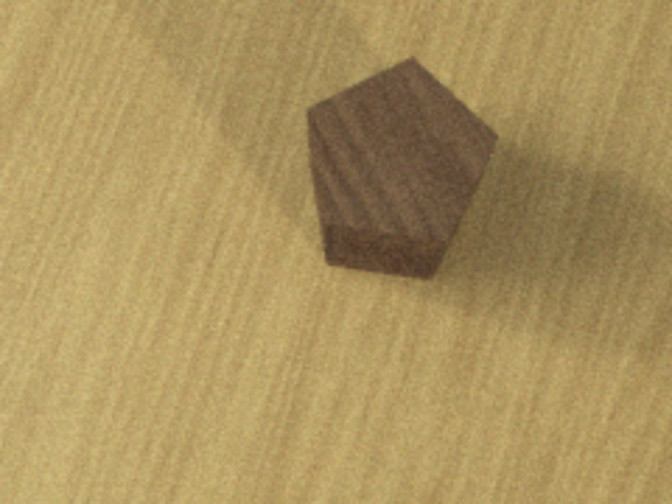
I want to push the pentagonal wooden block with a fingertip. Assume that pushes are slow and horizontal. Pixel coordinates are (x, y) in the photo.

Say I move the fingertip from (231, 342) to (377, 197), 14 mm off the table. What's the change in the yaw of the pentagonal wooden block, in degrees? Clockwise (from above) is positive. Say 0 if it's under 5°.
0
